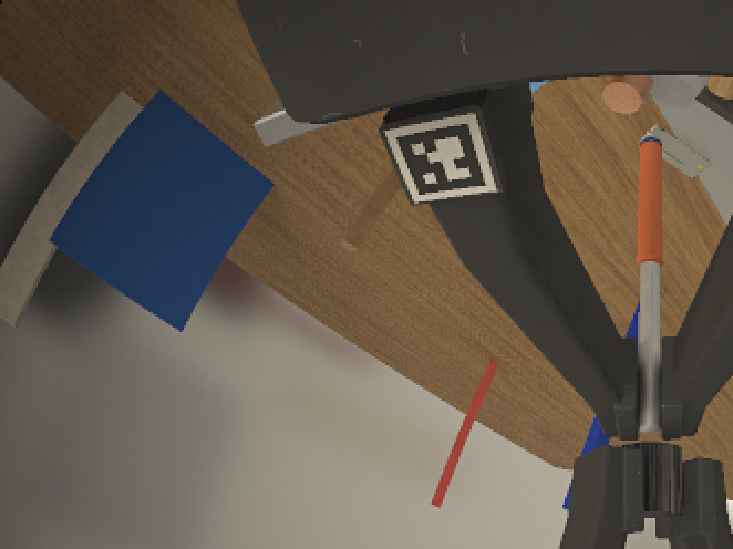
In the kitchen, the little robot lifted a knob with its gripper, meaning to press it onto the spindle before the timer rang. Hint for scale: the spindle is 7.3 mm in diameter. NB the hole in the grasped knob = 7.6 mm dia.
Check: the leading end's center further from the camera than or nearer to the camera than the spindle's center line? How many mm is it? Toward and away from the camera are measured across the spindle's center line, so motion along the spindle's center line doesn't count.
Can't tell exactly from this view: somewhere between 5.0 mm nearer and 7.0 mm further. A closer look or another angle would help.
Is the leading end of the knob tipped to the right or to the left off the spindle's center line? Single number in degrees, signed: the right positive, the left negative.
0
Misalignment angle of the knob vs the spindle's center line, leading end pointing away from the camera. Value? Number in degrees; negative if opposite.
0
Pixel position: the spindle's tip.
(649, 432)
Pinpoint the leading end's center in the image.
(649, 449)
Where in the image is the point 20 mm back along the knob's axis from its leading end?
(650, 512)
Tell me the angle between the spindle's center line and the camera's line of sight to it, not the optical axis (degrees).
74°
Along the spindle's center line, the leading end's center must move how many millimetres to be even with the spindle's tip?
5.7 mm
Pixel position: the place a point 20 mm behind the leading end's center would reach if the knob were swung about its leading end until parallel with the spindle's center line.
(650, 512)
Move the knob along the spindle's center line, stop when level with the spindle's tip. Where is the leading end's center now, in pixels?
(649, 432)
